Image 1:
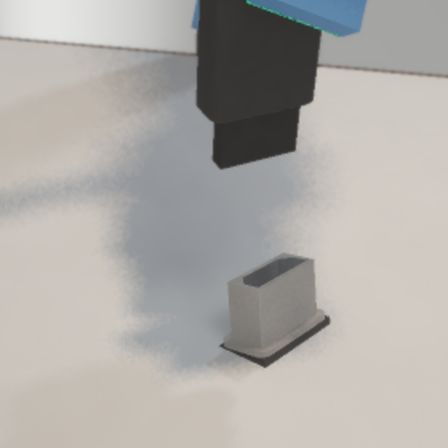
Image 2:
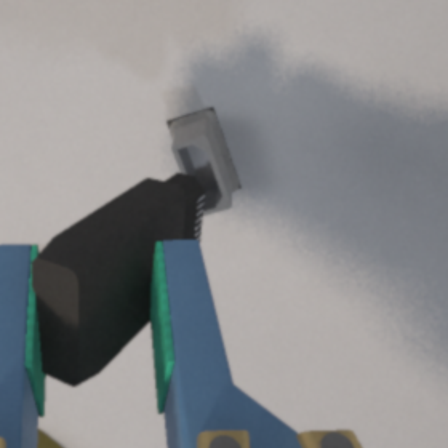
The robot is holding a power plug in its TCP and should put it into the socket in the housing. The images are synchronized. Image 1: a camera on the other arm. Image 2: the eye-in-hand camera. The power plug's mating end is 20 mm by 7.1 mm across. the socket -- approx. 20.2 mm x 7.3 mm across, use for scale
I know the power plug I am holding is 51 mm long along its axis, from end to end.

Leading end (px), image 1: [251, 153]
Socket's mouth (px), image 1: [271, 270]
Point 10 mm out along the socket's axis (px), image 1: [269, 232]
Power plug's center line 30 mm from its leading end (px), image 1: [260, 38]
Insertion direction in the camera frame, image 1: [0.05, 0.98, 0.20]
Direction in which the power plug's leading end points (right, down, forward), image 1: [-0.09, 0.85, 0.52]
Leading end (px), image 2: [188, 215]
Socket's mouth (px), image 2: [201, 177]
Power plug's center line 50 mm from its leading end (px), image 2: [59, 322]
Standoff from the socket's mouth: 0.0310 m
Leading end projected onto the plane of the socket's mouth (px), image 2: [197, 163]
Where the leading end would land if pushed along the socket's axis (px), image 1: [259, 276]
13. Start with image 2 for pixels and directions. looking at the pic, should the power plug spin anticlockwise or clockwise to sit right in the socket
anticlockwise
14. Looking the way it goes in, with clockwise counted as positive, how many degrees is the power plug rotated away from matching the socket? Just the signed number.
+23
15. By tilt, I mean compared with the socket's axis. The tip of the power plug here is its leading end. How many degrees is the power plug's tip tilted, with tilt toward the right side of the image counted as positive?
22°
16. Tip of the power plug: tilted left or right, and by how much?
Right by 22°
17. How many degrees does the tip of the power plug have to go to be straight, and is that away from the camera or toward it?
2°, toward the camera
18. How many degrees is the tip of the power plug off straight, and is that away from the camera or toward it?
2°, away from the camera
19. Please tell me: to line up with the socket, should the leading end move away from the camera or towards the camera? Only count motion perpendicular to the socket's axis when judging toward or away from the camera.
Away
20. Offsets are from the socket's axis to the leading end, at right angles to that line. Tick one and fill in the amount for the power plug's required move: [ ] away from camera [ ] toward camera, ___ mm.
Away from camera, 4.2 mm
